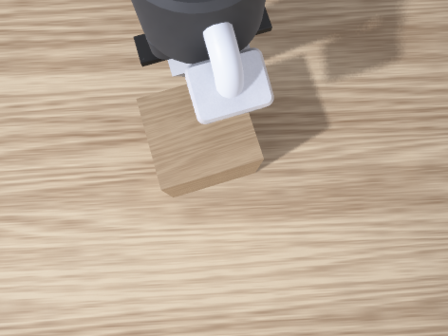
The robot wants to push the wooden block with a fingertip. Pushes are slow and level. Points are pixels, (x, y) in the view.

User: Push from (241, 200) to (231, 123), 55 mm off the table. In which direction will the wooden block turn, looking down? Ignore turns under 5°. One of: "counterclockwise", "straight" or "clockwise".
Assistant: counterclockwise
